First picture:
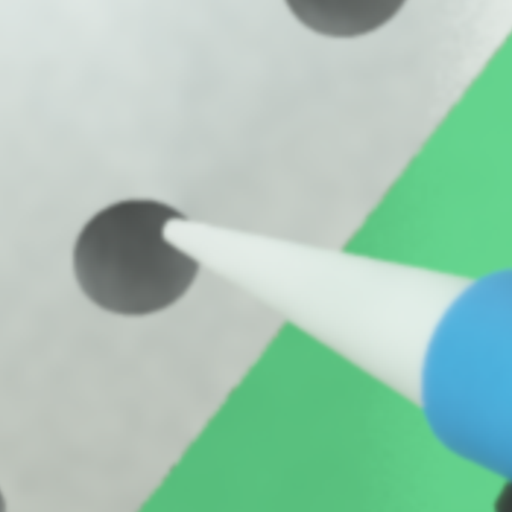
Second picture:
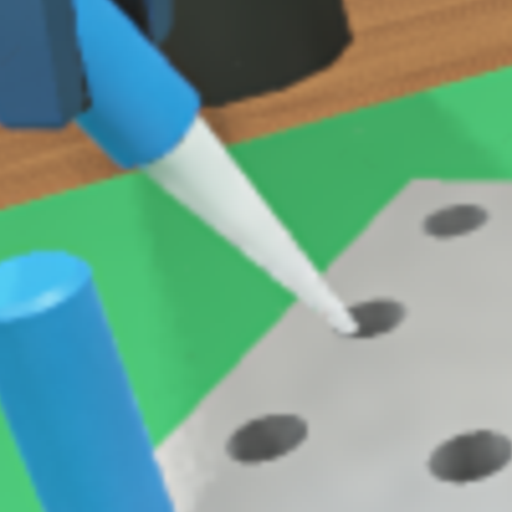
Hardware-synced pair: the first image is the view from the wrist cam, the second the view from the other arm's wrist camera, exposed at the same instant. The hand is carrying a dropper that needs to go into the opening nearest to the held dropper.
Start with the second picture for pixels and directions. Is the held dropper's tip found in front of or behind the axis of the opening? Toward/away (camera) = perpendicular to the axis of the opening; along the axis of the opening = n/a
in front
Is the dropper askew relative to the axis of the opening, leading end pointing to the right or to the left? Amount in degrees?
right, 23°
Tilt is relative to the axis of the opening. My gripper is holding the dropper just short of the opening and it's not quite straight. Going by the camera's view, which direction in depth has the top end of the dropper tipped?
Toward the camera
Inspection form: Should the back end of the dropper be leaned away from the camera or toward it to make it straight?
The back end should be leaned 9° away from the camera.
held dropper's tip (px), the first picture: [174, 231]
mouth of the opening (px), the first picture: [136, 257]
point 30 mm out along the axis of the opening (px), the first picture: [188, 439]
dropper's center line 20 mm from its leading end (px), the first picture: [317, 289]
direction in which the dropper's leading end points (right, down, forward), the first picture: [-0.47, -0.22, 0.85]
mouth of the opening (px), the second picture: [370, 318]
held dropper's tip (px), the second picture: [350, 329]
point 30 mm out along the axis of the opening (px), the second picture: [317, 121]
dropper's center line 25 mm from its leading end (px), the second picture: [236, 211]
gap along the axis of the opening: 1 mm
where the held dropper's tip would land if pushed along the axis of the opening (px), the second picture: [351, 332]
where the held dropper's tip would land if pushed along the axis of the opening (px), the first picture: [173, 228]
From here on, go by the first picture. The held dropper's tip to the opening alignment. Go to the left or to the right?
left
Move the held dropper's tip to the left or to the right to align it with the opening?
left
